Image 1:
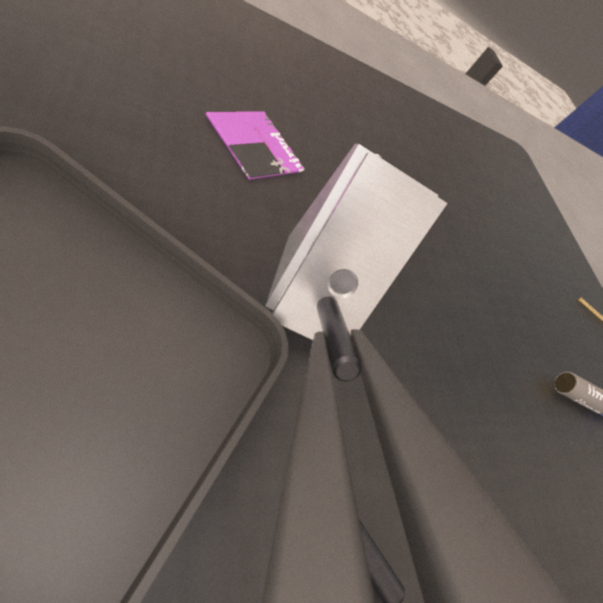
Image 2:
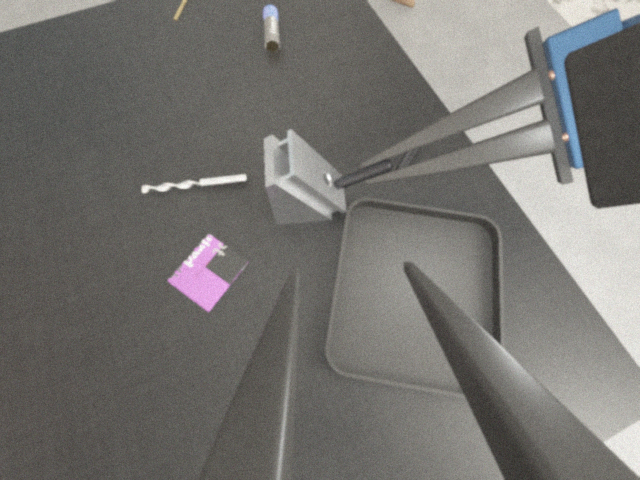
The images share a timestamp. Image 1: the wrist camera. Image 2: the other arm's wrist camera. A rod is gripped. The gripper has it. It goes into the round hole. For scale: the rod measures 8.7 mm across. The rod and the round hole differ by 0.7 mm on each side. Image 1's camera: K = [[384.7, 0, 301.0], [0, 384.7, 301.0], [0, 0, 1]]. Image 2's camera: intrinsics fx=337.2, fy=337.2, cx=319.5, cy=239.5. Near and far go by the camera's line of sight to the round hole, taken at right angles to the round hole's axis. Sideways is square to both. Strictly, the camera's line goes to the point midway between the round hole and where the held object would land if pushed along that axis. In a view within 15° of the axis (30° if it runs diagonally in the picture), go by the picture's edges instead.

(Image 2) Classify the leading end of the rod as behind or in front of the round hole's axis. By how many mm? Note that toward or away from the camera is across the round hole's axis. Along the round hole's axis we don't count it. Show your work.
Image 2: leading end at (335, 185), round hole at (327, 179)
Image 1: leading end at (327, 305), round hole at (343, 283)
Let g be the gap along the axis, d the offset away from image 2's camera, and s the offset downward in image 2
s ≈ 6.6 mm
In image 2 it looks 4.2 mm out along the axis: 0.92 g + 0.38 d - 0.01 s = 4.2
In image 1 it looks 5.3 mm out along the axis: 0.4 g + 0.86 d - 0.33 s = 5.3
Solving: g = 1.3 mm, d = 8.1 mm
So: behind, 8.1 mm

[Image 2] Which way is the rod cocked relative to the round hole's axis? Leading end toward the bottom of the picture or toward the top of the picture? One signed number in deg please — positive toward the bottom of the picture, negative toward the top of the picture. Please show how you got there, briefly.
Leading end at (335, 185)
30 mm back along its center line: (371, 171)
If it were straight, that would be at (371, 171)
The difference has a component of 0.3 px toward the top of the picture
At about 1.39 px/mm, that's 0.3 / 1.39 = 0.2 mm
Its tail end leans asin(0.2 / 30) = 0° that way
So: 0

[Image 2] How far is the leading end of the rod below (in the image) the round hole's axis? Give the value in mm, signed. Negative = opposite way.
6.6
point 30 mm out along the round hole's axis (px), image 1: (358, 318)
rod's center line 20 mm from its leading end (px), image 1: (334, 329)
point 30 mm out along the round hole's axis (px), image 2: (364, 164)
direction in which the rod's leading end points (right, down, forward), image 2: [-0.85, 0.27, 0.46]
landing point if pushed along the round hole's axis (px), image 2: (334, 185)
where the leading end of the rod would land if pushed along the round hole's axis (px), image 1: (326, 304)
